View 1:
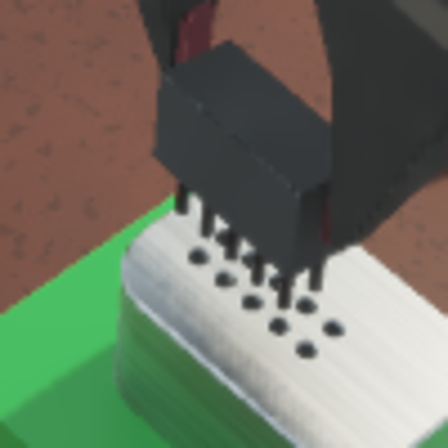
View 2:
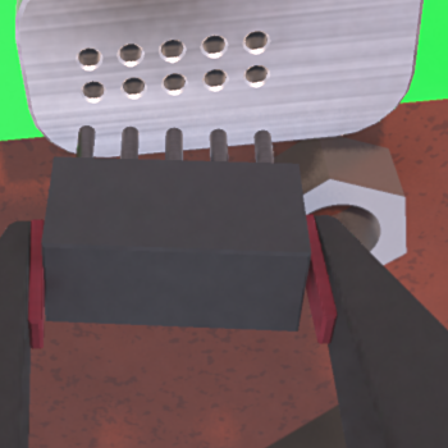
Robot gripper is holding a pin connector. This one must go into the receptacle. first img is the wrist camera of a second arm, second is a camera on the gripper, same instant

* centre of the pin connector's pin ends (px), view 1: (247, 248)
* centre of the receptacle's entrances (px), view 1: (265, 292)
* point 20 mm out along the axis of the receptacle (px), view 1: (281, 194)
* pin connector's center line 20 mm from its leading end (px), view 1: (261, 132)
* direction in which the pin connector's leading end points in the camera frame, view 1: [-0.02, 0.64, 0.77]
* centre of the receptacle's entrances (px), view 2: (173, 67)
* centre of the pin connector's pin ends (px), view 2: (173, 151)
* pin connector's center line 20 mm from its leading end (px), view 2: (172, 269)
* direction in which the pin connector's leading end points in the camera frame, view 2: [0.08, -0.64, 0.76]
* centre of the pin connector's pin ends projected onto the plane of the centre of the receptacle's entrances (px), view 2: (166, 92)
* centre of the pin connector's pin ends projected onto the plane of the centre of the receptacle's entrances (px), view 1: (239, 302)

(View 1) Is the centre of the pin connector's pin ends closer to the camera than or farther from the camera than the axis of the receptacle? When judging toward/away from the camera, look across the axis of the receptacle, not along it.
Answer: closer

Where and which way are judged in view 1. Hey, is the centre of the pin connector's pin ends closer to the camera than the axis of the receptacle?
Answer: yes

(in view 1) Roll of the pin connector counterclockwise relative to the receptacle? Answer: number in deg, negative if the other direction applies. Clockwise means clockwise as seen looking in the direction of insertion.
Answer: -5

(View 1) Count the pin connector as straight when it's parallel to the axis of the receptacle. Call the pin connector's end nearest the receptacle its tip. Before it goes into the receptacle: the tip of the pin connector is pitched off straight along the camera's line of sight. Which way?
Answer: Toward the lens

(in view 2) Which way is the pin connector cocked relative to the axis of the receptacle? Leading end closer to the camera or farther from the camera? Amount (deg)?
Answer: farther, 4°

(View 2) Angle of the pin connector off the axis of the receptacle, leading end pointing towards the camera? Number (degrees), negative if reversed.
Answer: -4

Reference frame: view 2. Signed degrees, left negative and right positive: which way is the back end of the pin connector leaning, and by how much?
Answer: -4°

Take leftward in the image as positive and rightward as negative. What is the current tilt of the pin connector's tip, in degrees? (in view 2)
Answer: -4°

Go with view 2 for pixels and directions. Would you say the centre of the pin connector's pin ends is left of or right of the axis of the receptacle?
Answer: left

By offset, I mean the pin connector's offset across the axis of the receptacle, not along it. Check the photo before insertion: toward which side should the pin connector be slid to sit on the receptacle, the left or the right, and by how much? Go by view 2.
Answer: The right, 1.2 mm
